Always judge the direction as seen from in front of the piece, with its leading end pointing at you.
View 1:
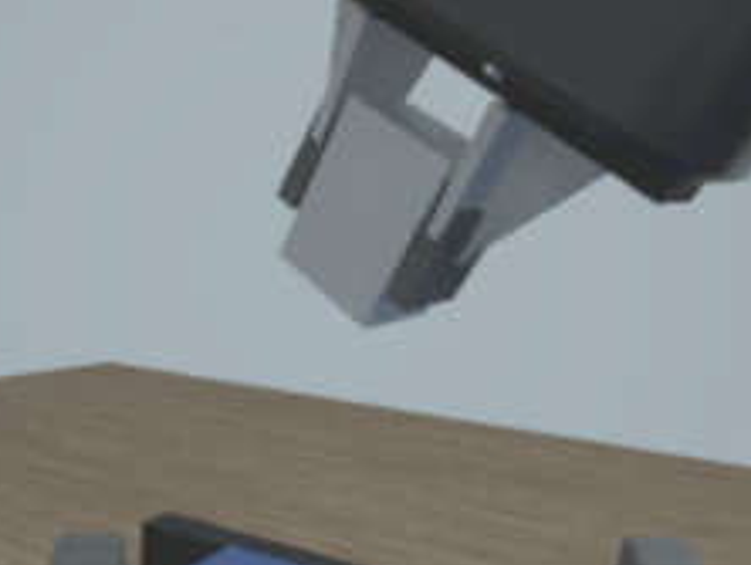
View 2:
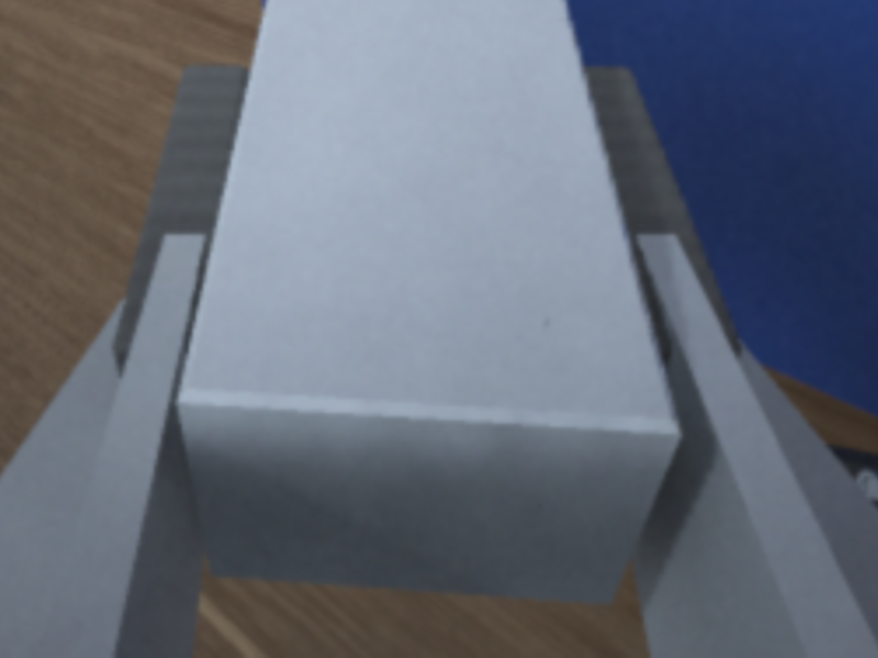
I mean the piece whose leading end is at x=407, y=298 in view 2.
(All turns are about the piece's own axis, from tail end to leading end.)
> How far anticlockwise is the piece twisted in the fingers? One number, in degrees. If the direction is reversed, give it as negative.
3

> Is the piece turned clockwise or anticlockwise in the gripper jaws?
Anticlockwise
